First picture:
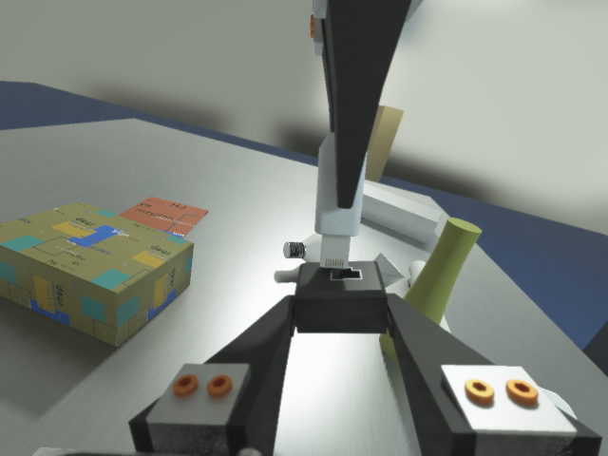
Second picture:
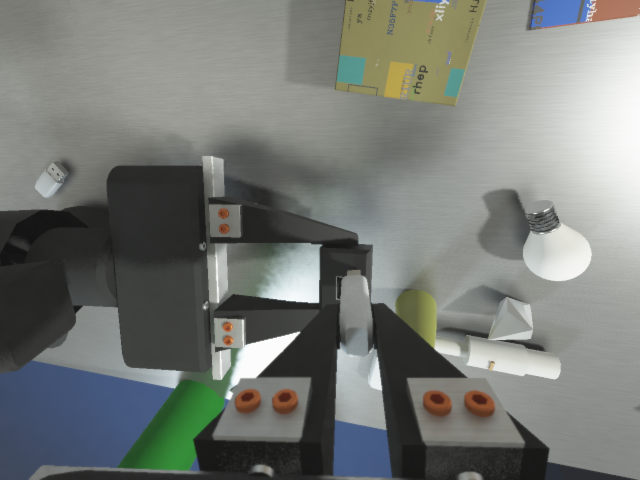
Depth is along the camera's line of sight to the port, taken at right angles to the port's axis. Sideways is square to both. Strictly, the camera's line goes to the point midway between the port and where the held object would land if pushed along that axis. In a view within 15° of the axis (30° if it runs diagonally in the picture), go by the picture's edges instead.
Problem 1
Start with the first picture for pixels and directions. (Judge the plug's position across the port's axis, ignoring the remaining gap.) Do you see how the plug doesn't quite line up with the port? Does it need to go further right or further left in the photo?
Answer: It needs to go further right.
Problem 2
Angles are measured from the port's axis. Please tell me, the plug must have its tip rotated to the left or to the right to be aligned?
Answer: To the right.
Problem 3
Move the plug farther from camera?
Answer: No
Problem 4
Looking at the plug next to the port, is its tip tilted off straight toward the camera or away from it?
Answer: Its tip is tilted off toward the camera.
